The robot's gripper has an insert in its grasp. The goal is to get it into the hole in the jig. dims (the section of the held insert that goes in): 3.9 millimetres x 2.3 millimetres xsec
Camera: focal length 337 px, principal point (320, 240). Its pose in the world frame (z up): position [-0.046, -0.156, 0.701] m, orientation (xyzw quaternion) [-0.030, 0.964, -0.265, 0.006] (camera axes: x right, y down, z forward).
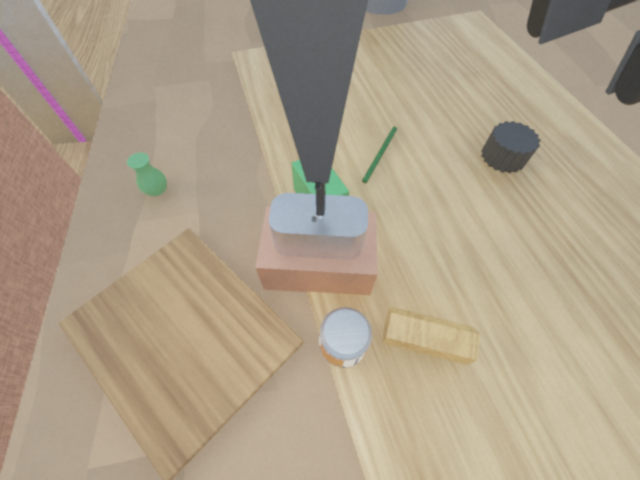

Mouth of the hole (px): (314, 218)
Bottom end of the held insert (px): (320, 215)
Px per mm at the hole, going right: 1.9
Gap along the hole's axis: 2.2 mm
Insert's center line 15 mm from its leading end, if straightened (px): (320, 197)
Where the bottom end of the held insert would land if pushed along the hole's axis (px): (320, 218)
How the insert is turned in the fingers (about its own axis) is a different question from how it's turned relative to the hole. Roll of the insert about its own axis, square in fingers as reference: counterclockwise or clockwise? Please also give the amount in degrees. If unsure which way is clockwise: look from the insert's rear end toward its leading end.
Hard to tell from this view: somewhere between 14 deg clockwise and 24 deg counterclockwise. A closer look or another angle would help.
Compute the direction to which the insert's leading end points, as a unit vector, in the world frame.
[-0.01, 0.00, -1.00]
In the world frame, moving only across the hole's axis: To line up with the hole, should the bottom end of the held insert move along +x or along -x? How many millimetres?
3.4 mm +x
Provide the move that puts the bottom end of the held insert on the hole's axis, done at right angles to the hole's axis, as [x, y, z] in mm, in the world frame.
[3.4, 0.3, 0.0]
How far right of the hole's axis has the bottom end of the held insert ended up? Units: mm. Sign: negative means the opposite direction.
3.4
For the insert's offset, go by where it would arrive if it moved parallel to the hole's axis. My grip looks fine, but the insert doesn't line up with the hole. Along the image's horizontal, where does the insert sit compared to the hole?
To the right of it.
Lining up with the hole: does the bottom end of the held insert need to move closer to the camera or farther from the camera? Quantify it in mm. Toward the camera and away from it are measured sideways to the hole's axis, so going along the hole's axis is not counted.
0.1 mm closer
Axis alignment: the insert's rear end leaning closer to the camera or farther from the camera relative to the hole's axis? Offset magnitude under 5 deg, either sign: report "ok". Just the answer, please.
ok
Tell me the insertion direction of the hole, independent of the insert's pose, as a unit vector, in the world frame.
[0.00, 0.00, -1.00]
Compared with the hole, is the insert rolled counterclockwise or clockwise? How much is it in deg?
Can't tell exactly from this view: probably between 28 deg clockwise and 10 deg counterclockwise. A closer look or another angle would help.
